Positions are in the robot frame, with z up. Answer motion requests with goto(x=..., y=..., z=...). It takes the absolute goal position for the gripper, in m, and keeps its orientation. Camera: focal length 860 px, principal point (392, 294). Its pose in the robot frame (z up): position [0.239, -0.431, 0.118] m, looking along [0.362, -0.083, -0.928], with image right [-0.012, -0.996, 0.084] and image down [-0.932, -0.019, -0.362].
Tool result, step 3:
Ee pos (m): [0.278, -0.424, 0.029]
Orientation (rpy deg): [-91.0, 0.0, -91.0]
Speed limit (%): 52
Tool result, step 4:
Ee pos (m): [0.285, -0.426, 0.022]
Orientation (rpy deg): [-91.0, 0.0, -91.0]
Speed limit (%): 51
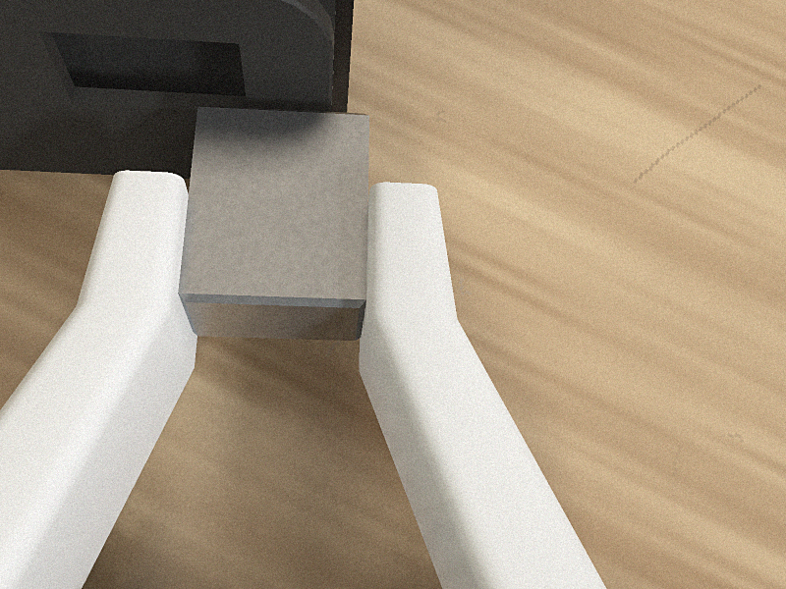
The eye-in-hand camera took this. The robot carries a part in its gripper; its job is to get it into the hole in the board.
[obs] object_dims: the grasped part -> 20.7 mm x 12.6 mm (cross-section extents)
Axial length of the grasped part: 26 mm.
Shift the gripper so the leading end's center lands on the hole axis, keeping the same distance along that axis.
goto(x=0.285, y=-0.410, z=0.029)
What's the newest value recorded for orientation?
[-91.0, 0.0, -91.0]
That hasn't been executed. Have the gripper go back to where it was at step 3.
goto(x=0.278, y=-0.424, z=0.029)
